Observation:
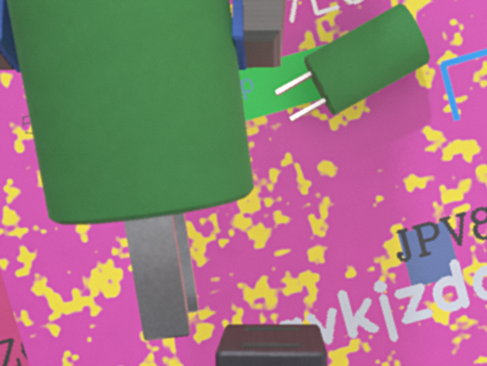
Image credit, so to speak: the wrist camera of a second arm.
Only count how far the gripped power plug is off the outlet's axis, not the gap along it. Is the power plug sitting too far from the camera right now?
Yes
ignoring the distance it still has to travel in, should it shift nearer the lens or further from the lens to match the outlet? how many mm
nearer the lens, 3.2 mm
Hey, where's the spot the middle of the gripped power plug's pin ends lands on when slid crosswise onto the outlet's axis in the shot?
[271, 328]
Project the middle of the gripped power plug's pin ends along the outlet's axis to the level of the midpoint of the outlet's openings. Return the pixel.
[173, 333]
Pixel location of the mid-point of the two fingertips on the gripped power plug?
[124, 56]
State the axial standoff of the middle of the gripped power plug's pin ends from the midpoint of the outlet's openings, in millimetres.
1.2
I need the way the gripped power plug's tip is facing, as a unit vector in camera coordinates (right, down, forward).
[0.13, 0.96, 0.23]
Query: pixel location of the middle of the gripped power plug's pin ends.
[173, 325]
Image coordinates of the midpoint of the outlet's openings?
[271, 336]
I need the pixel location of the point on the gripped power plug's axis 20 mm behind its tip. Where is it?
[151, 186]
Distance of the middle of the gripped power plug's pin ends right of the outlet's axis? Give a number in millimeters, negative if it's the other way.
-13.9
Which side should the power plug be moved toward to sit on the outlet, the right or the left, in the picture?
right
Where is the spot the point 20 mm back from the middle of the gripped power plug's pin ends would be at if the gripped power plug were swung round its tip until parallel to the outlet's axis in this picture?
[171, 184]
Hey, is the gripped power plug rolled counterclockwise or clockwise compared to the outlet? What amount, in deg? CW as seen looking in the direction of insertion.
0°
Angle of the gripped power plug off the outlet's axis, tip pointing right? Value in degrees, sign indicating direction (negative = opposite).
8
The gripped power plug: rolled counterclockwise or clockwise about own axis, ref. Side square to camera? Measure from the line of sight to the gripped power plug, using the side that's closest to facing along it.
Clockwise
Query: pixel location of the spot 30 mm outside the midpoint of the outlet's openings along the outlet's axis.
[272, 118]
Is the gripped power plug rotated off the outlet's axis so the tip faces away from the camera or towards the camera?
Away
